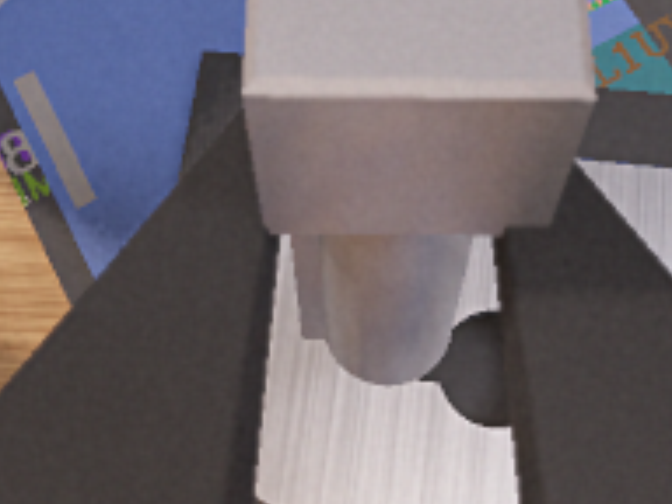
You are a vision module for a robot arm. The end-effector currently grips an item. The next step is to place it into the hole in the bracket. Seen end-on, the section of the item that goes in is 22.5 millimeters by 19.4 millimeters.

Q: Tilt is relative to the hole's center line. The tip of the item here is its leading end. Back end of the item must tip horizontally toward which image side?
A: Left
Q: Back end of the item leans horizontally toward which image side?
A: Right
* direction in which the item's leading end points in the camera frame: [-0.02, 0.44, 0.90]
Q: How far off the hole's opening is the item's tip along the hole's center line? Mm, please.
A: Can't tell exactly from nearly end-on: roughly 31 to 55 mm. A side view would settle it.
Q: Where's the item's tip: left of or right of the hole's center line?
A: left
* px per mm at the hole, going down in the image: 5.4
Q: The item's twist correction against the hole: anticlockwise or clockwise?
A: The twist correction is clockwise.
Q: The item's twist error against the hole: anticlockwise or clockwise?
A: The twist error is anticlockwise.
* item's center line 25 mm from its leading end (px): (392, 262)
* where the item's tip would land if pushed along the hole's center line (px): (393, 377)
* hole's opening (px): (497, 368)
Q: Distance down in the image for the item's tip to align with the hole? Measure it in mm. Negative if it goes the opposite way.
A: -1.5
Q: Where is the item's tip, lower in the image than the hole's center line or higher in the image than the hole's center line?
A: lower
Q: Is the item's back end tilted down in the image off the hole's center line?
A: no
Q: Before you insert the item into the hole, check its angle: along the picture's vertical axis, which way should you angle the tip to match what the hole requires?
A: Up
